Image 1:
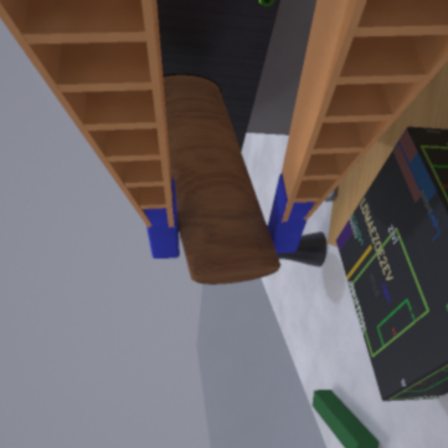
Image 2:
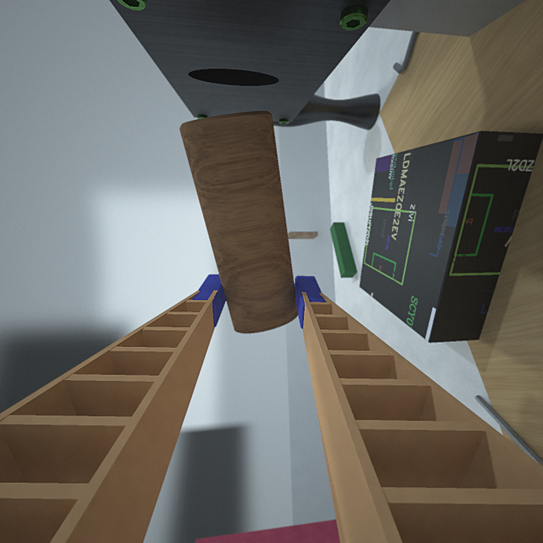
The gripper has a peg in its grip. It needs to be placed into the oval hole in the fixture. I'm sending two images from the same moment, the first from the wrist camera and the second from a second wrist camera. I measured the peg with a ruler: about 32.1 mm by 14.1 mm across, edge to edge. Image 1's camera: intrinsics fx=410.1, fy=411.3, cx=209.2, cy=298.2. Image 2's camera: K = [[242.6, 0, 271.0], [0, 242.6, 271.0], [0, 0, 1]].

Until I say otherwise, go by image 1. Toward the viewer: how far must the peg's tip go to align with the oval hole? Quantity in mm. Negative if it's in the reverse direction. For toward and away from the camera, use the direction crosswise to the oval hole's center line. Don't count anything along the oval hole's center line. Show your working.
Image 1: tip at (181, 89), oval hole at (185, 88)
Image 2: tip at (226, 117), oval hole at (234, 78)
Let g be the gap along the axis, d the offset away from image 1's camera, and s the offset to the right in image 1
s ≈ -1.7 mm
In image 1 it looks 0.0 mm out along the axis: 0.58 g + 0.82 d + 0.01 s = 0.0
In image 2 it looks 10.8 mm out along the axis: 0.95 g + 0.31 d - 0.05 s = 10.8
Solving: g = 14.7 mm, d = -10.3 mm
=> -10.3

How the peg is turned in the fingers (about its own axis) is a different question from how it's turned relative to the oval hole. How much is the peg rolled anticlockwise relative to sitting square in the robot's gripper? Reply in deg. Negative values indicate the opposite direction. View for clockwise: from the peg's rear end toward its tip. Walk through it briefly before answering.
Across its tip, its midline runs from (146, 87) to (215, 90)
Square in the fingers, that would run from (146, 94) to (216, 83)
So it's rolled about 12° clockwise
=> -12

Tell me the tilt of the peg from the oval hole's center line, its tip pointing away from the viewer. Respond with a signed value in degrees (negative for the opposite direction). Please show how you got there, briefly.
Tip at (181, 89)
50 mm back along its center line: (211, 187)
If it were straight, that would be at (187, 181)
The difference has a component of 9.0 px away from the viewer
At about 2.0 px/mm, that's 9.0 / 2.0 = 4.5 mm
Its rear end leans asin(4.5 / 50) = 5° that way, so its tip points toward the viewer
=> -5

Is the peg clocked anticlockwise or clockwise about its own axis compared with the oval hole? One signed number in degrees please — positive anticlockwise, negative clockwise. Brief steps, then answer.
Across its tip, its midline runs from (146, 87) to (215, 90)
Matched to the oval hole, that would run from (146, 90) to (215, 87)
So it's rolled about 5° clockwise
=> -5
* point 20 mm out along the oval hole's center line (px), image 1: (187, 119)
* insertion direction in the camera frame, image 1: [-0.07, -0.88, 0.46]
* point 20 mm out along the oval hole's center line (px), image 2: (236, 140)
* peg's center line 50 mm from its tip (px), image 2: (253, 254)
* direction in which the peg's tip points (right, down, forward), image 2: [-0.15, -0.90, -0.41]
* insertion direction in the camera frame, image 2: [0.02, -0.94, -0.34]
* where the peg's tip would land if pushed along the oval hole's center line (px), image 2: (223, 64)
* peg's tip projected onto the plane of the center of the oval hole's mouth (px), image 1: (180, 66)

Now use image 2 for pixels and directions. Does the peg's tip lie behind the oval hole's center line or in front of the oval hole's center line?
in front

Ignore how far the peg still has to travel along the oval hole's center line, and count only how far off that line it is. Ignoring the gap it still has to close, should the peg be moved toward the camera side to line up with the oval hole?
No
